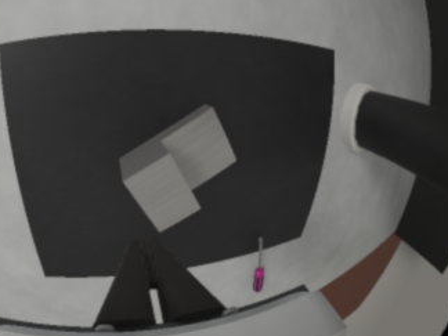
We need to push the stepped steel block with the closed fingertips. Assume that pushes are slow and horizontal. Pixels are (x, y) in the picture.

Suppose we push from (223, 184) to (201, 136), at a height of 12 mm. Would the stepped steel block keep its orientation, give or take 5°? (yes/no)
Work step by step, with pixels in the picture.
In the picture, it goes mostly up.
The center of mass is at (172, 171).
The push's line passes right of the center of mass.
Pushing up, right of the center of mass, turns it counterclockwise.
Answer: no
